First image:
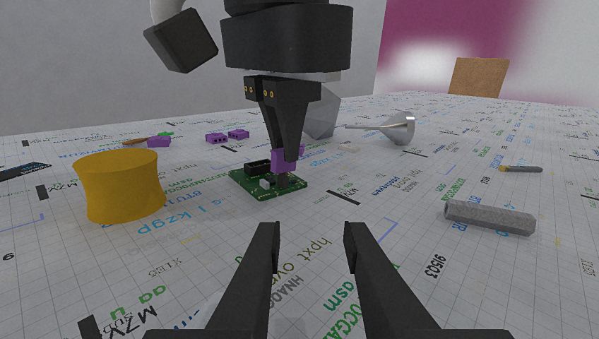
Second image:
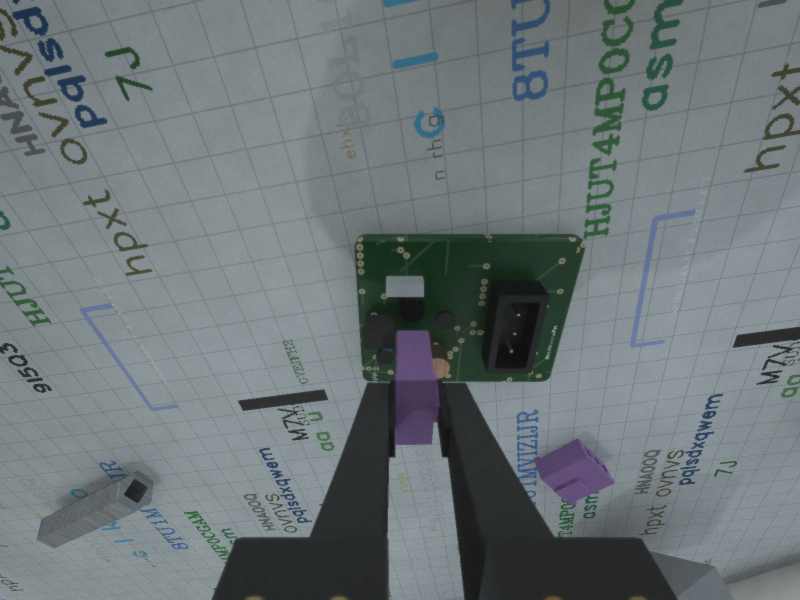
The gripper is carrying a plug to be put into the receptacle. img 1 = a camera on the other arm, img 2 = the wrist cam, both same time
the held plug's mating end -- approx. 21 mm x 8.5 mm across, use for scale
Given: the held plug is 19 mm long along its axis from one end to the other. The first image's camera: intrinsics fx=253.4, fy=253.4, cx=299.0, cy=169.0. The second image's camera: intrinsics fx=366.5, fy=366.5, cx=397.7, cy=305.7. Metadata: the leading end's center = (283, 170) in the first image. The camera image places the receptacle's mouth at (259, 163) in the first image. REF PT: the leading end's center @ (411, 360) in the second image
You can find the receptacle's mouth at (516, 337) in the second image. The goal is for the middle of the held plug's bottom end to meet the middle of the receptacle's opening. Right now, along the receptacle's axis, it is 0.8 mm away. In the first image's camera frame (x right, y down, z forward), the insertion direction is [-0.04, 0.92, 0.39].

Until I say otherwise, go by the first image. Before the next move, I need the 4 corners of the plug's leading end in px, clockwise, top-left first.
(269, 171), (290, 167), (295, 170), (275, 174)
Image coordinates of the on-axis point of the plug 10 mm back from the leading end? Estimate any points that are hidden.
(283, 159)
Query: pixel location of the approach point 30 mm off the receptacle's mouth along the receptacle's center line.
(258, 130)
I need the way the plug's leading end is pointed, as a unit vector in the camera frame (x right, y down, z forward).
[-0.09, 0.94, 0.34]
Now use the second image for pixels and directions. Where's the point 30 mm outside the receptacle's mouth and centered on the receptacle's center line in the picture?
(558, 425)
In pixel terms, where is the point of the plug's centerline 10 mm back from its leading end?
(413, 387)
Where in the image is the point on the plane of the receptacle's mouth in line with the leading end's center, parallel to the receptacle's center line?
(411, 358)
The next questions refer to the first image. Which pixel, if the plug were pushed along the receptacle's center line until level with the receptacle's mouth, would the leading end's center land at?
(283, 171)
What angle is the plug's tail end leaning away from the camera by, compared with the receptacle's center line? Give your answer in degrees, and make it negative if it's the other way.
2
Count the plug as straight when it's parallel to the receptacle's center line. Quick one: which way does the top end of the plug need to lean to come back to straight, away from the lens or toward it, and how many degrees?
Toward the lens, 2°
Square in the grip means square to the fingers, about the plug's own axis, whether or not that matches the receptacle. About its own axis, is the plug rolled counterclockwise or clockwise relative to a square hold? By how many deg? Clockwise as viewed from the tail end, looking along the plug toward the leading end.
0°
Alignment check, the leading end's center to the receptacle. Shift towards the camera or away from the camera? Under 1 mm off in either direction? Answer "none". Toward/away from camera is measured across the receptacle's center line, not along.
away
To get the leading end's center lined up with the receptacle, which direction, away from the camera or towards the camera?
away
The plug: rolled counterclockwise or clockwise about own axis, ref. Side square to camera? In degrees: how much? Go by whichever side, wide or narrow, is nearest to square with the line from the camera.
36° counterclockwise
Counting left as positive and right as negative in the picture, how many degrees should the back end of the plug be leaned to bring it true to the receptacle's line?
3°
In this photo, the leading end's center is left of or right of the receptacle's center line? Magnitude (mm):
21 mm right
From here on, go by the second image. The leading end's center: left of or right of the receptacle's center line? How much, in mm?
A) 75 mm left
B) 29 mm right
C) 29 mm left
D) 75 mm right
C
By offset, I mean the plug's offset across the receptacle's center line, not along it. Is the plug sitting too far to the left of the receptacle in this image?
Yes
